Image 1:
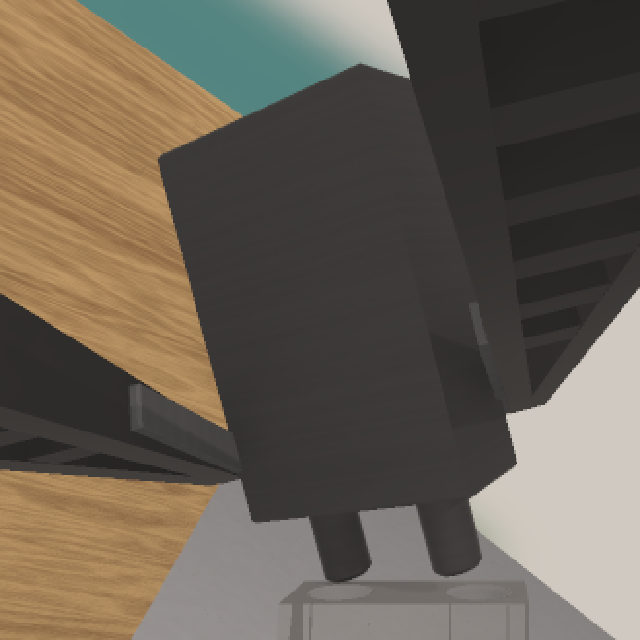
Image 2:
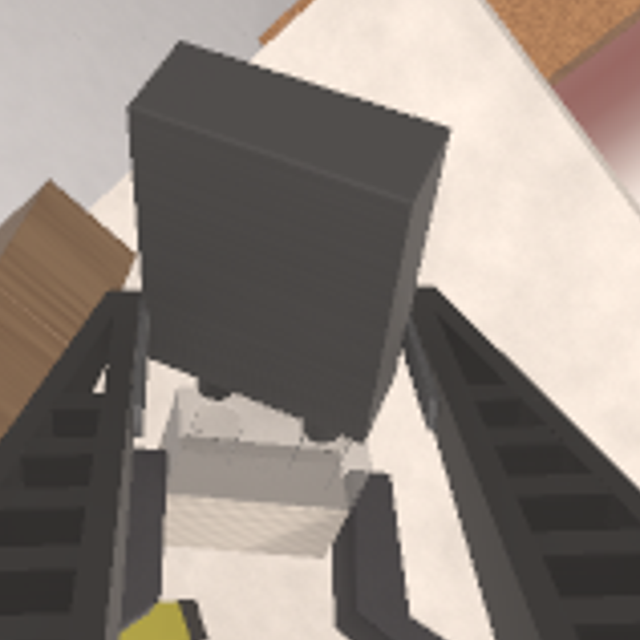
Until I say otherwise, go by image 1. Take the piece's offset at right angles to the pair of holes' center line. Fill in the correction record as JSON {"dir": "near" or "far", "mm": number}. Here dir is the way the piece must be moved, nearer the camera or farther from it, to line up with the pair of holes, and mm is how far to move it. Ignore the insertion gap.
{"dir": "near", "mm": 2.4}
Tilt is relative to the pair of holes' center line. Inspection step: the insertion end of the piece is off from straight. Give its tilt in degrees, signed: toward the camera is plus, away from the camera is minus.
-6°
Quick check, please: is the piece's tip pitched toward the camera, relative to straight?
No
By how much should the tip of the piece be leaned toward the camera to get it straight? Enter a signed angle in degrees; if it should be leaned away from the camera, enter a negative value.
6°
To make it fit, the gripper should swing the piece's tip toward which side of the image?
Left
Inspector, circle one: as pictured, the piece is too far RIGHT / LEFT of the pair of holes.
Left
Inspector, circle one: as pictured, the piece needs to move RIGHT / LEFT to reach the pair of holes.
Right
